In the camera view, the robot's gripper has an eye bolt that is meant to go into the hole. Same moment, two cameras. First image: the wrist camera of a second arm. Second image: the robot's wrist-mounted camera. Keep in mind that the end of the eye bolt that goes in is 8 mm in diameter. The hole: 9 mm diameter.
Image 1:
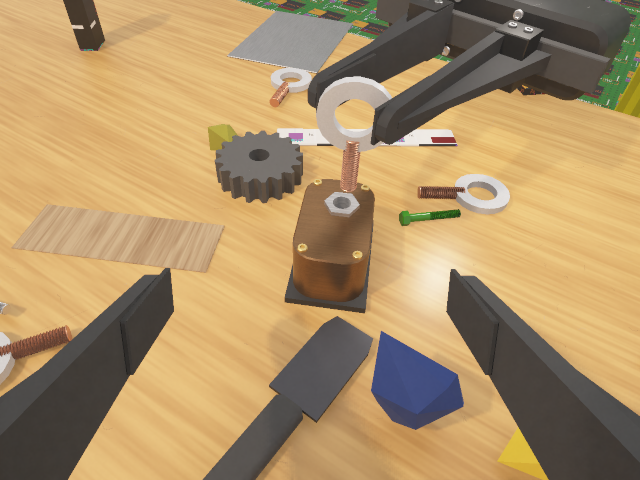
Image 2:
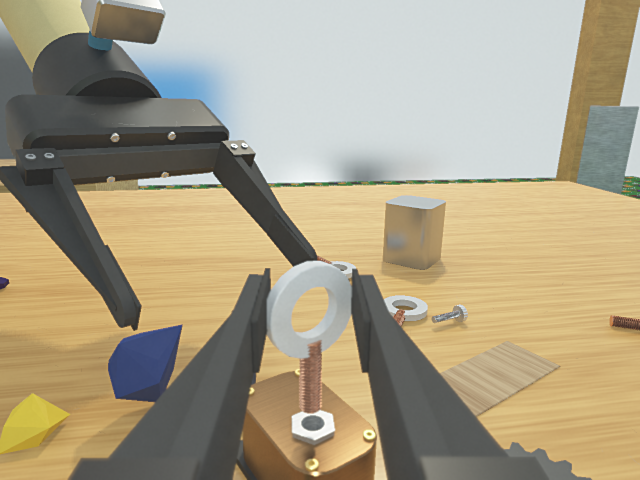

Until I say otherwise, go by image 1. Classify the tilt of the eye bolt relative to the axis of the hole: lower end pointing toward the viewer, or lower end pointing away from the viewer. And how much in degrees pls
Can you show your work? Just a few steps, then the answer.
If it were straight, the eye bolt would be seen about 51° from end-on
It's seen about 51° from end-on
Its tail end leans 51 - 51 = 0°
So: 0 degrees

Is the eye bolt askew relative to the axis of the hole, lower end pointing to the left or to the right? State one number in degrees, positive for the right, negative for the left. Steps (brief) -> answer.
Lower end at x=348, y=187
50 mm back along its center line: x=358, y=90
If it were straight, that would be at x=358, y=90
The difference has a component of 0.1 px to the right
At about 2.48 px/mm, that's 0.1 / 2.48 = 0.0 mm
Its tail end leans asin(0.0 / 50) = 0° that way
So: 0

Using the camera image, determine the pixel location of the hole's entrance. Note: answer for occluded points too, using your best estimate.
x=342, y=202

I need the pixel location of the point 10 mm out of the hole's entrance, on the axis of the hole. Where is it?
x=343, y=186

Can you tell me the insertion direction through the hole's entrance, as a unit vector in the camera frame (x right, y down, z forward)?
[-0.04, 0.69, 0.72]

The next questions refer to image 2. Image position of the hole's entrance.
x=312, y=423

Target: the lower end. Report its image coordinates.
x=310, y=407

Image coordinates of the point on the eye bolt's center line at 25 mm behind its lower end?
x=310, y=346

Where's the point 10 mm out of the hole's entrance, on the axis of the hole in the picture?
x=313, y=400

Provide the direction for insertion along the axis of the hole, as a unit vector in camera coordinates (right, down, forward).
[-0.01, 0.95, 0.30]

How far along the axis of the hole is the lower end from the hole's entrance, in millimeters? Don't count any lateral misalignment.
8.9 mm

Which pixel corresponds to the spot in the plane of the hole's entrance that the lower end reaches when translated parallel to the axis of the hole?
x=310, y=427

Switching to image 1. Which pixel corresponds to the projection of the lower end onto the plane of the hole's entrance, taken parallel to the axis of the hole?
x=346, y=201

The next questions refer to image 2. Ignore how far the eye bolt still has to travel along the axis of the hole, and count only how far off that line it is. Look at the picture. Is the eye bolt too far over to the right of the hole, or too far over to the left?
left

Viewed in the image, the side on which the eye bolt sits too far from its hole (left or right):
Left
